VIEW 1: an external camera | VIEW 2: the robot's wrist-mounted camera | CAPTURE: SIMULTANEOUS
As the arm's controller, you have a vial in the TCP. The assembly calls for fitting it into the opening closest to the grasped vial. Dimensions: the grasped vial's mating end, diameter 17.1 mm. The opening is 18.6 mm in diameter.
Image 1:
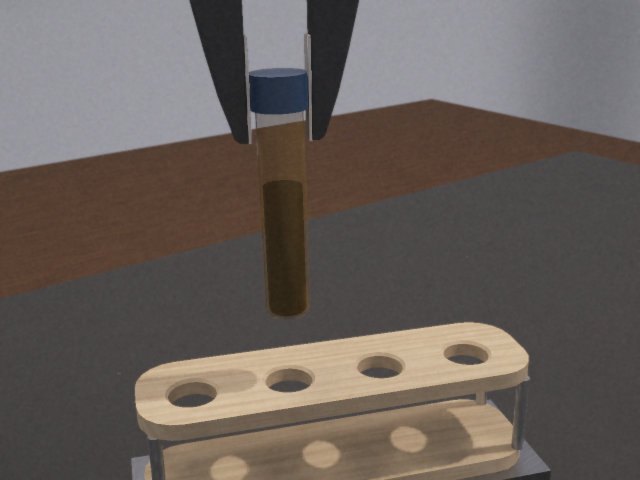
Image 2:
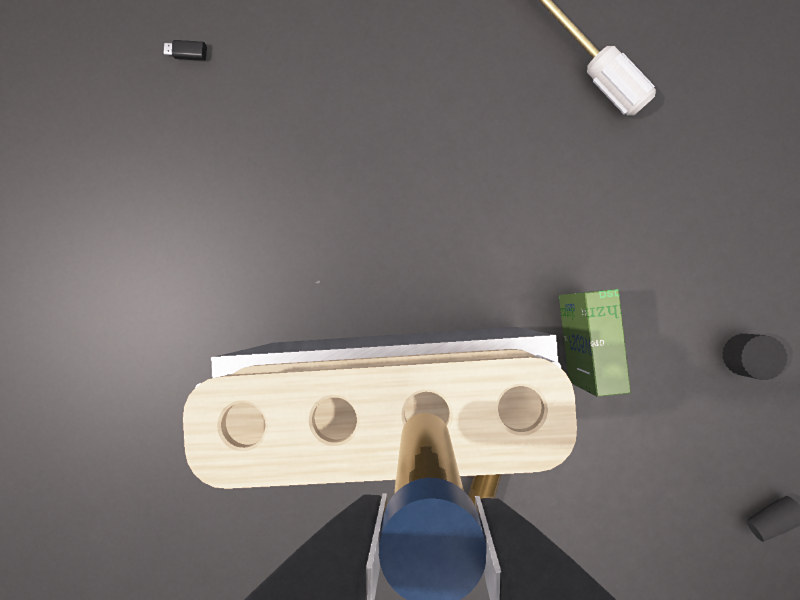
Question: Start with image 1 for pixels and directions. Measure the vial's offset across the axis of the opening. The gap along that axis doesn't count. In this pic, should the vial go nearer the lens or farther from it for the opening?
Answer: Nearer

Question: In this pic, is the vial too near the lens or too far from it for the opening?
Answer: Too far
